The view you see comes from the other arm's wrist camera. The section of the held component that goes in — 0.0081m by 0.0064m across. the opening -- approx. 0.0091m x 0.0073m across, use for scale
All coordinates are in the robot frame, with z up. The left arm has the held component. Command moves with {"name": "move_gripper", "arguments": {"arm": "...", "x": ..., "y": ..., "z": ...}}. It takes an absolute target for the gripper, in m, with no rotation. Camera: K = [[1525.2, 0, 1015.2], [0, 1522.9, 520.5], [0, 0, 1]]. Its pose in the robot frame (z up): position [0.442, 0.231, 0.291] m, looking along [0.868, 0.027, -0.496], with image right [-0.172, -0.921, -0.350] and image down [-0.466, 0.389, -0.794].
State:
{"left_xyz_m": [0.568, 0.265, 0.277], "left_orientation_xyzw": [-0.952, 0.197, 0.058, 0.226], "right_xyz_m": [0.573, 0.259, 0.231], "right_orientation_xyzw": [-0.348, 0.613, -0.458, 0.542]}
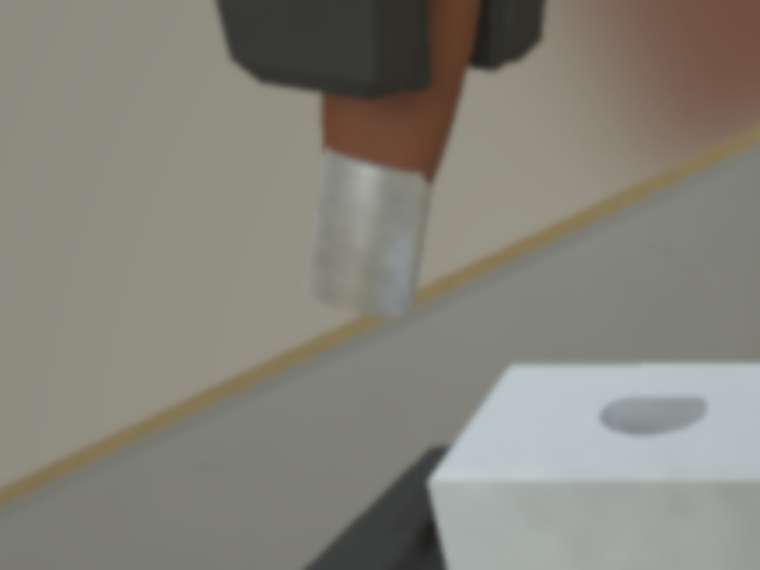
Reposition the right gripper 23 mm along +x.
{"name": "move_gripper", "arguments": {"arm": "right", "x": 0.596, "y": 0.259, "z": 0.231}}

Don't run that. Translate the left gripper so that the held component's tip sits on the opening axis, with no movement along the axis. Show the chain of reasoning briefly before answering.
Now at [0.568, 0.265, 0.277]
Move by [-0.004, -0.021, -0.008]
x: 0.568 - 0.004 = 0.564
y: 0.265 - 0.021 = 0.244
z: 0.277 - 0.008 = 0.269
Answer: {"name": "move_gripper", "arguments": {"arm": "left", "x": 0.564, "y": 0.244, "z": 0.269}}
